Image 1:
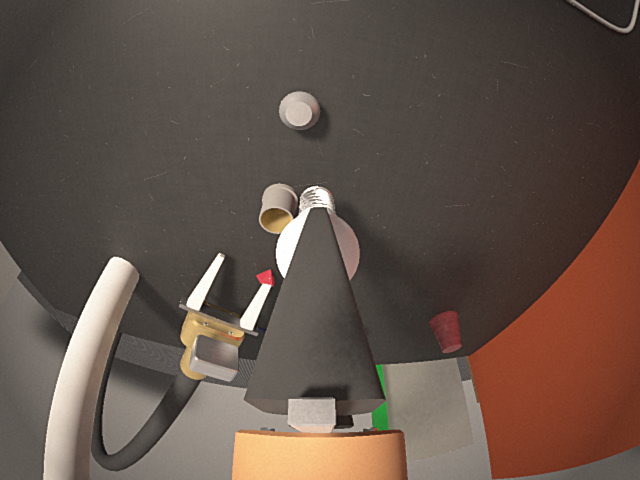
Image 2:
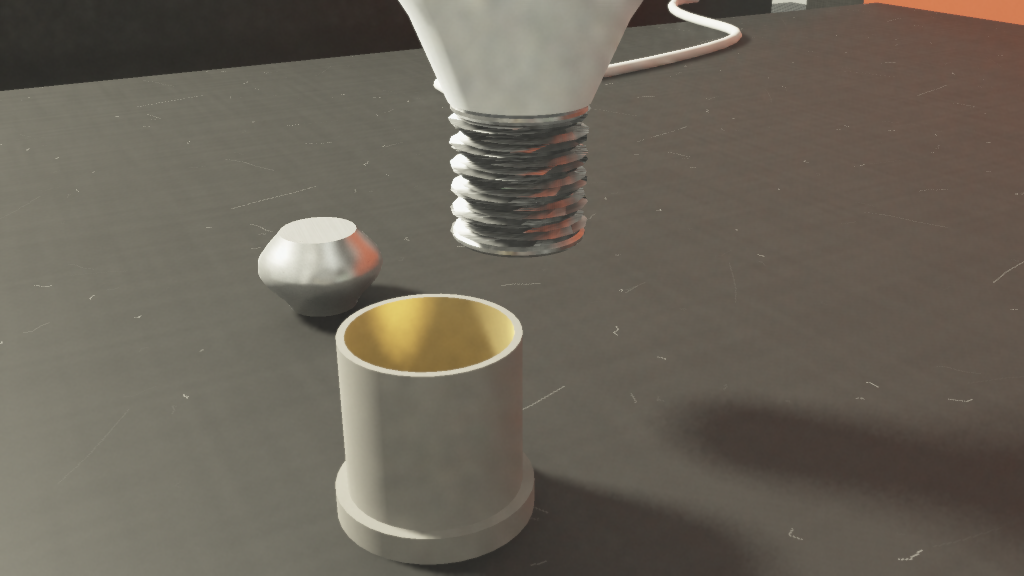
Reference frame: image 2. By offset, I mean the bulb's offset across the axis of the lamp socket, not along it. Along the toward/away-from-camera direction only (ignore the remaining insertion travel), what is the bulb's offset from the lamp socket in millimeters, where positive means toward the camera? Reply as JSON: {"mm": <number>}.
{"mm": -37}
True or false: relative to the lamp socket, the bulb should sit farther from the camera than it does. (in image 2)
False
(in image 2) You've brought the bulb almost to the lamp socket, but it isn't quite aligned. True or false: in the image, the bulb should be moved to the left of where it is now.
True
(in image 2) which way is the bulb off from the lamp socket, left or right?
right
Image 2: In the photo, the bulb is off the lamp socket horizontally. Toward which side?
The right side
